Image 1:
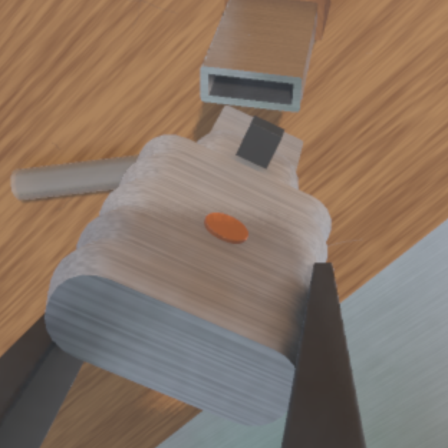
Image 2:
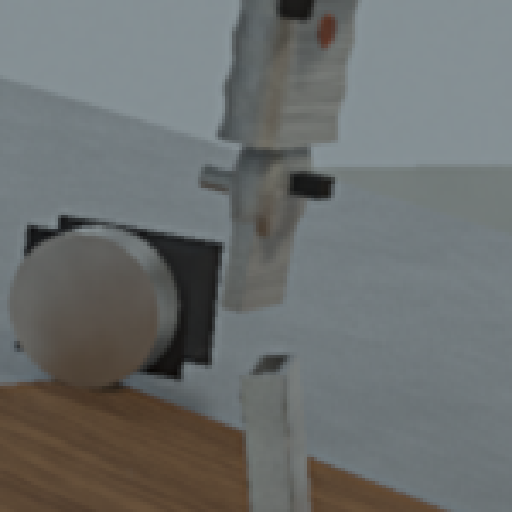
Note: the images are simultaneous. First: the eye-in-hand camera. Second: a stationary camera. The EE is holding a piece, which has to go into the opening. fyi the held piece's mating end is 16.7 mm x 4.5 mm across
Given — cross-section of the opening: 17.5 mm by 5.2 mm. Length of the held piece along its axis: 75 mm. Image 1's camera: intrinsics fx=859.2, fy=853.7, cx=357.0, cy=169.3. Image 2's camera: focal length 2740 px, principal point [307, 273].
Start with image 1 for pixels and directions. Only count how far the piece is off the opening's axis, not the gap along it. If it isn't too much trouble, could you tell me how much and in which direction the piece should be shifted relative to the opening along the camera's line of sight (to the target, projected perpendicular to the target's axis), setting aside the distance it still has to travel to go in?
1.1 mm toward the camera

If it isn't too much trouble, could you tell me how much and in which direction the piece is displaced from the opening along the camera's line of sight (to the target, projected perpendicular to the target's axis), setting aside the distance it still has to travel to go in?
1.1 mm away from the camera

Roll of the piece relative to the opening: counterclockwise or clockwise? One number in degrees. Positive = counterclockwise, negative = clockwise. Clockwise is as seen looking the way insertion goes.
-20.1

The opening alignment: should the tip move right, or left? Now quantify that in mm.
left, 4.2 mm

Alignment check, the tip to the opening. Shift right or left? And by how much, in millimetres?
left, 4.2 mm

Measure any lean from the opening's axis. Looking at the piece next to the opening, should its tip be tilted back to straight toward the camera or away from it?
Its tip should be tilted back toward the camera.

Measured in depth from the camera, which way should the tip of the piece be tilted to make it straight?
Toward the camera

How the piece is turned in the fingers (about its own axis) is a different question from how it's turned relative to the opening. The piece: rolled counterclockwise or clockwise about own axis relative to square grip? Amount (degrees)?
clockwise, 30.0 degrees
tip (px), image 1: [260, 131]
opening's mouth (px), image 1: [250, 89]
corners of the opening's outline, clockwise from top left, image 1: [208, 73], [293, 83], [292, 105], [208, 95]
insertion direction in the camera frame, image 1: [0.05, -0.59, 0.81]
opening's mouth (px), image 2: [269, 364]
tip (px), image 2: [251, 305]
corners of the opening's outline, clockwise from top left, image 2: [263, 355], [289, 354], [276, 374], [249, 375]
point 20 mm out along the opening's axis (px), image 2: [262, 261]
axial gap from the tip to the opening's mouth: 12.3 mm
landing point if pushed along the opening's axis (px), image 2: [256, 369]
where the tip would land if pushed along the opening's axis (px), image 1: [269, 99]
